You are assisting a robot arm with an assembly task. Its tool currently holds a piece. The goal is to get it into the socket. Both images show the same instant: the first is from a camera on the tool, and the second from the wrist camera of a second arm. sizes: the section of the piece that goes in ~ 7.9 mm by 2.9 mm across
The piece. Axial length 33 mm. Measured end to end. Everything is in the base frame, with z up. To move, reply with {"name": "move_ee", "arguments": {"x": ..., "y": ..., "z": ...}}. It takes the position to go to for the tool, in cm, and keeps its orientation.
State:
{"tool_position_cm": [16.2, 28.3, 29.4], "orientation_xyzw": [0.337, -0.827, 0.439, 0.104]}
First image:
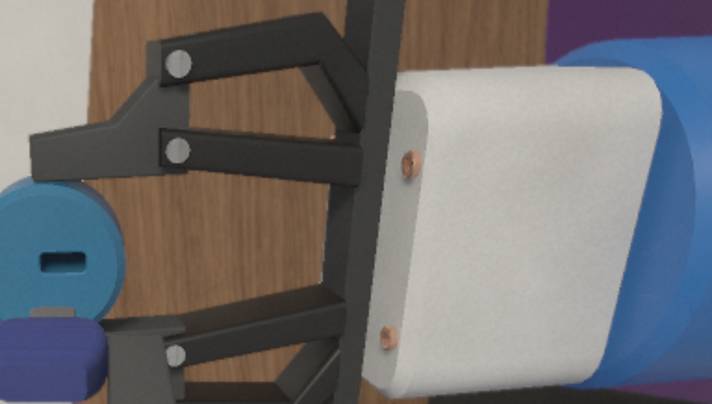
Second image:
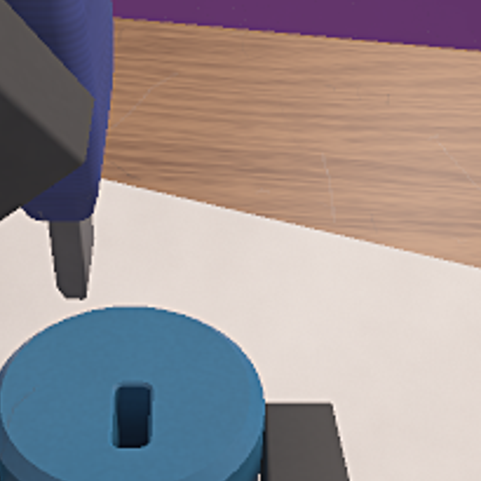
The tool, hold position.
{"name": "move_ee", "arguments": {"x": 16.2, "y": 28.3, "z": 29.4}}
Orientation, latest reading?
[0.337, -0.827, 0.439, 0.104]
